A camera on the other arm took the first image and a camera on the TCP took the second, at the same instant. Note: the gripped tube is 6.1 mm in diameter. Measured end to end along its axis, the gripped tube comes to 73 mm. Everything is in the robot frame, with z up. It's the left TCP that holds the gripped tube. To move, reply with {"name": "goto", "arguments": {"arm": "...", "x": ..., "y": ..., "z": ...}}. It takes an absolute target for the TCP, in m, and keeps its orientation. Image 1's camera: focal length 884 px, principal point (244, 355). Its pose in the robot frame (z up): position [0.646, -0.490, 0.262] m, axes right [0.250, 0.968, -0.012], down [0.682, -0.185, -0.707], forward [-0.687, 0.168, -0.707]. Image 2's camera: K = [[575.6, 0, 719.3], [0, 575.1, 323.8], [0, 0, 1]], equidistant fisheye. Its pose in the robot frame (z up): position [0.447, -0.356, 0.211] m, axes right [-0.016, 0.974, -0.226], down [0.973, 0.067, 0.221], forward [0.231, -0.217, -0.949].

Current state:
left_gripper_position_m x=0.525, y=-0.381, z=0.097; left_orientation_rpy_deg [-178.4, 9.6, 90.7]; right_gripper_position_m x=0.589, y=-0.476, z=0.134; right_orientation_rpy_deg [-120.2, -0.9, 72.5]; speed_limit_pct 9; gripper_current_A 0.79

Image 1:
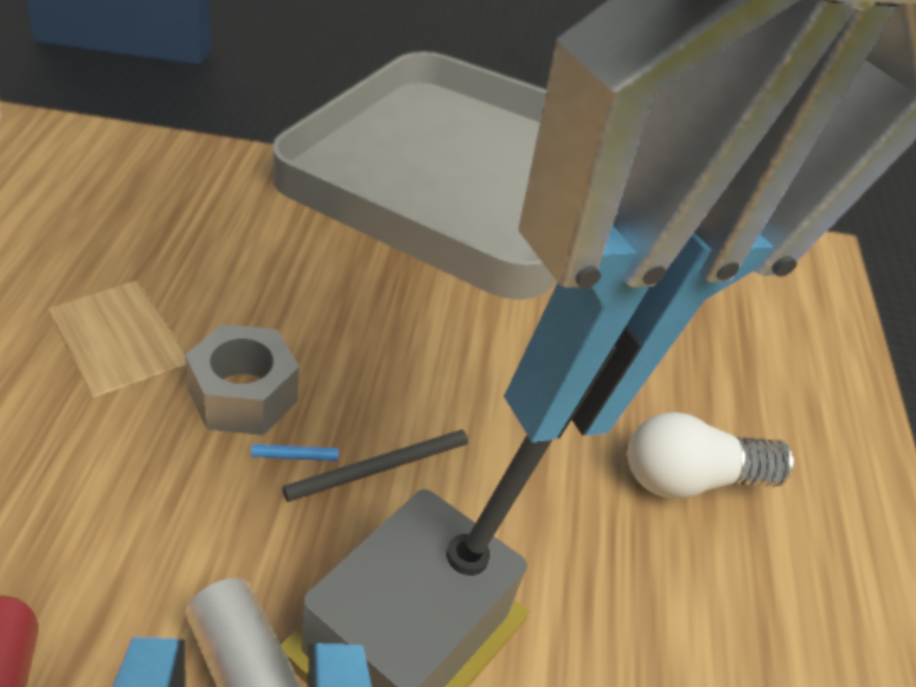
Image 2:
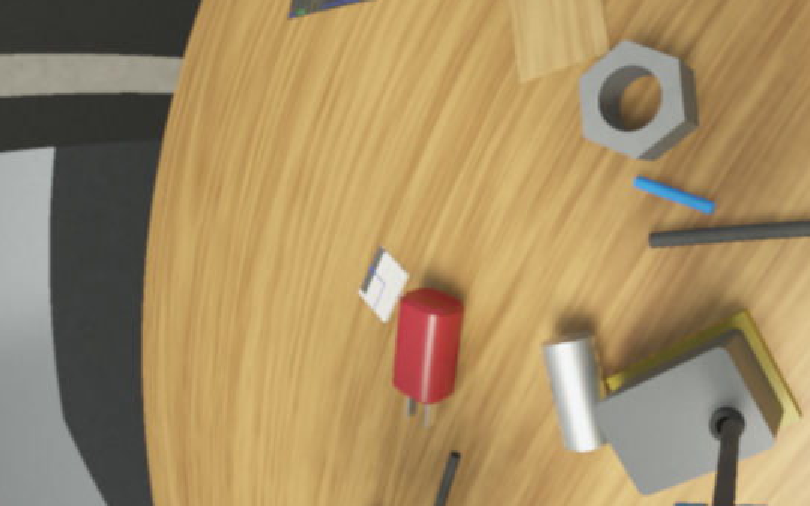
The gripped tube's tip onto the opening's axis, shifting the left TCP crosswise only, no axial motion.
{"name": "goto", "arguments": {"arm": "left", "x": 0.526, "y": -0.383, "z": 0.097}}
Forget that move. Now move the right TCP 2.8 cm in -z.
{"name": "goto", "arguments": {"arm": "right", "x": 0.589, "y": -0.476, "z": 0.106}}
